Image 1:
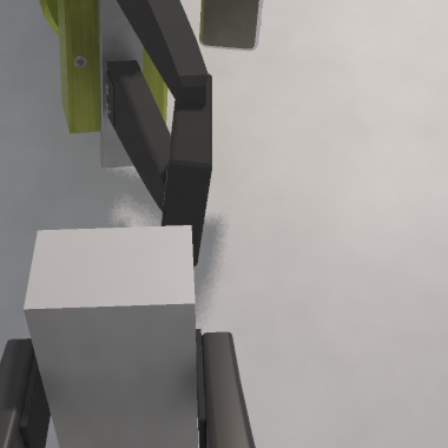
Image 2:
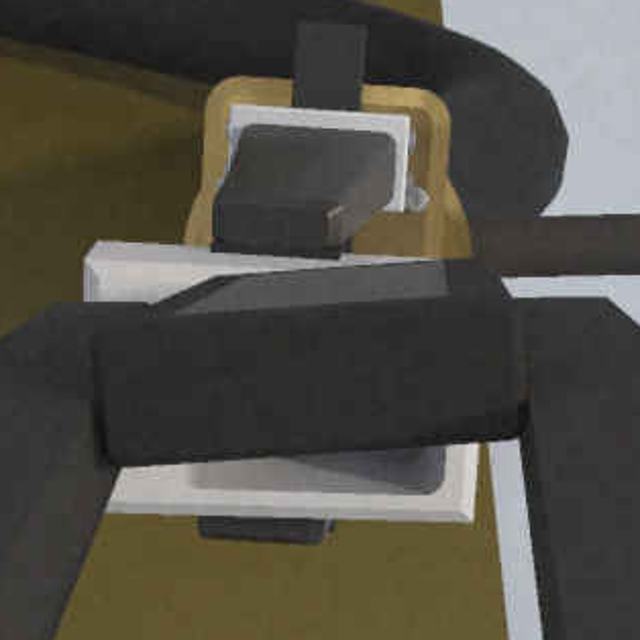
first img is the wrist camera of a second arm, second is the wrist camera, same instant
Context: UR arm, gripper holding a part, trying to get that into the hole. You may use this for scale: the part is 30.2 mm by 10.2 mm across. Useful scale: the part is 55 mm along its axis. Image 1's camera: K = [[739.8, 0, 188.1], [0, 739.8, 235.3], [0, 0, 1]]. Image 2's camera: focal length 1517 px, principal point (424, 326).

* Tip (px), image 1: (183, 217)
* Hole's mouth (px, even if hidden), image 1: (98, 291)
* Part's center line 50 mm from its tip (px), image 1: (189, 125)
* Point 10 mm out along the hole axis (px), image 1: (101, 259)
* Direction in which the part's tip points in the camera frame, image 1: [-0.03, 0.57, -0.82]
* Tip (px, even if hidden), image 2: (352, 313)
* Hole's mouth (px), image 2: (315, 443)
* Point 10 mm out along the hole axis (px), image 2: (320, 463)
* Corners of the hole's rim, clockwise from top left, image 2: (182, 388), (450, 398), (443, 496), (178, 488)
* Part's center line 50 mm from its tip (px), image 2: (314, 375)
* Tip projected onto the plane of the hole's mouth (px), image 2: (335, 286)
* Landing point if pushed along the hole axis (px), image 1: (185, 284)
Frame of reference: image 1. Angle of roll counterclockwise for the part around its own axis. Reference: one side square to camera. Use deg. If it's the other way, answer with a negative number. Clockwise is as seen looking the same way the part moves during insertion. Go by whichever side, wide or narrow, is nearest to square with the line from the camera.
4
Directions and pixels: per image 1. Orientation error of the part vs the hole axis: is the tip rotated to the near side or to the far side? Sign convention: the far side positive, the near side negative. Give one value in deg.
-8
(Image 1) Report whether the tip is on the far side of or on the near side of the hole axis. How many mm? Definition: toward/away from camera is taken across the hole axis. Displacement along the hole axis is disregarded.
Near side, 3 mm
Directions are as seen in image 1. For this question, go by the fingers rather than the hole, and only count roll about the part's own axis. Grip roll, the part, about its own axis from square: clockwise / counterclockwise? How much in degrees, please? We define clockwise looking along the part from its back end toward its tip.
Counterclockwise, 3 degrees
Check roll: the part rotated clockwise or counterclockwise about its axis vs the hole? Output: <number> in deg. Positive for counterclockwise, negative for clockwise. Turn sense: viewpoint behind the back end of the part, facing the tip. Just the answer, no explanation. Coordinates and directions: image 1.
8
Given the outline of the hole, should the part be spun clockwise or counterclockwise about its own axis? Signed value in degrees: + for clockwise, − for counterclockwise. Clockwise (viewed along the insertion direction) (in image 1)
8
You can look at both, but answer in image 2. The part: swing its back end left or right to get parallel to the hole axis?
Right
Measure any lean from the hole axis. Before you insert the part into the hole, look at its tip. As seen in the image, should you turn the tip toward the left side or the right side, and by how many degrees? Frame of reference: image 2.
The left side, 8 degrees
